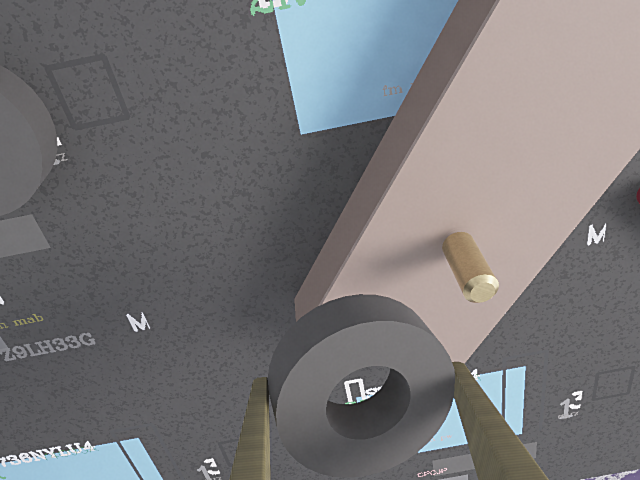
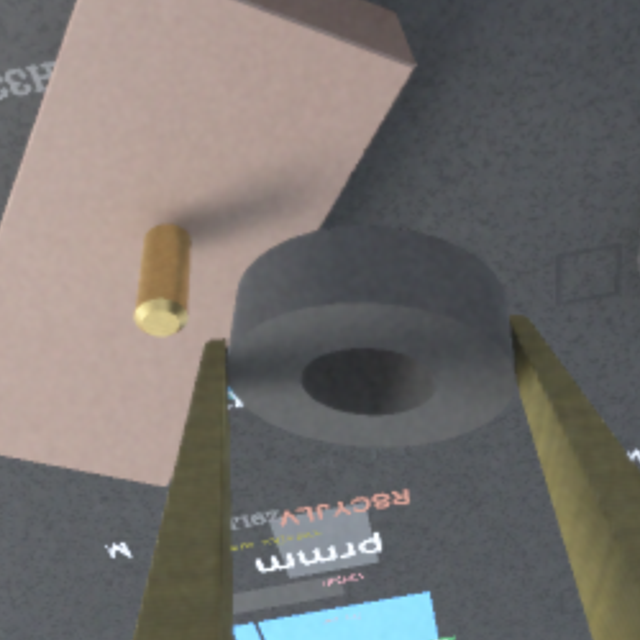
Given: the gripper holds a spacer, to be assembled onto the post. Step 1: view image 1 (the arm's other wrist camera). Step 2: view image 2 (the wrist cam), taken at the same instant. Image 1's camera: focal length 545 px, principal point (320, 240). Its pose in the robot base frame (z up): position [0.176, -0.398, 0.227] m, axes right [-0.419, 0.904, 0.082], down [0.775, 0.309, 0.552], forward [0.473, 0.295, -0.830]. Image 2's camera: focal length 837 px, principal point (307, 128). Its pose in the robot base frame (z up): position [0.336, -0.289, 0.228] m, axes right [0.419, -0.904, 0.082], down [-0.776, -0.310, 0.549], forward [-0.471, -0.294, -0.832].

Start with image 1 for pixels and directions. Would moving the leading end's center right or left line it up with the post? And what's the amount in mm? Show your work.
Leading end at (352, 370), post at (482, 292)
Gap along the axis ≈ 11.3 mm
Pushed straight on, it lands at (346, 337)
Its miss has a component of 143.2 px left
Scale that way ≈ 4.01 px/mm
Offset = 143.2 / 4.01 = 35.7 mm
So: right, 35.7 mm

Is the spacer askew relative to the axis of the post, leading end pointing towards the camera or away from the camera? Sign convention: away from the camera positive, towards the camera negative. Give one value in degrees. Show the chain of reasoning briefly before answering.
Leading end at (352, 370)
10 mm back along its center line: (365, 396)
If it were straight, that would be at (358, 404)
The difference has a component of 4.3 px towards the camera
At about 3.03 px/mm, that's 4.3 / 3.03 = 1.4 mm
Its rear end leans asin(1.4 / 10) = 8° that way, so its leading end points away from the camera
So: +8

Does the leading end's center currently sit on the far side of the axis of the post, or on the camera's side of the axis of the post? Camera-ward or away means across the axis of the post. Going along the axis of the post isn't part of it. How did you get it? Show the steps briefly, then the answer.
Image 1: leading end at (352, 370), post at (482, 292)
Image 2: leading end at (369, 308), post at (160, 323)
Let g be the gap along the axis, d the offset away from image 1's camera, and s the offset to the right in image 1
s ≈ -35.7 mm
In image 1 it looks 3.7 mm out along the axis: 0.7 g + 0.71 d + 0.13 s = 3.7
In image 2 it looks -3.8 mm out along the axis: 0.72 g - 0.61 d + 0.32 s = -3.8
Solving: g = 11.2 mm, d = 0.7 mm
So: far side

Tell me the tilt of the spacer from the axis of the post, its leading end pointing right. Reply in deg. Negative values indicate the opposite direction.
-12
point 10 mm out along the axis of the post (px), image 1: (497, 319)
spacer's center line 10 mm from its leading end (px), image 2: (368, 367)
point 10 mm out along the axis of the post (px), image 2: (156, 370)
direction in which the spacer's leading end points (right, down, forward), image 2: [0.07, -0.71, 0.70]
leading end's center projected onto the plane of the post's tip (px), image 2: (359, 257)
